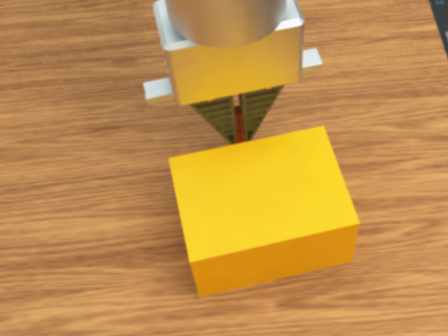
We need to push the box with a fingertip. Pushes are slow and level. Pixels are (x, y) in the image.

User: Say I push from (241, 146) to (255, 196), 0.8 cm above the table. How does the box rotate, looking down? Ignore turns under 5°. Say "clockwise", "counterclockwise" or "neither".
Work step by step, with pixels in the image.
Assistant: In the image, it goes mostly down.
The center of mass is at (262, 210). Projected to the push's height, it's at (262, 223).
The push's line passes through the center of mass.
Pushing down, through the center of mass, slides it with almost no turn.
Answer: neither
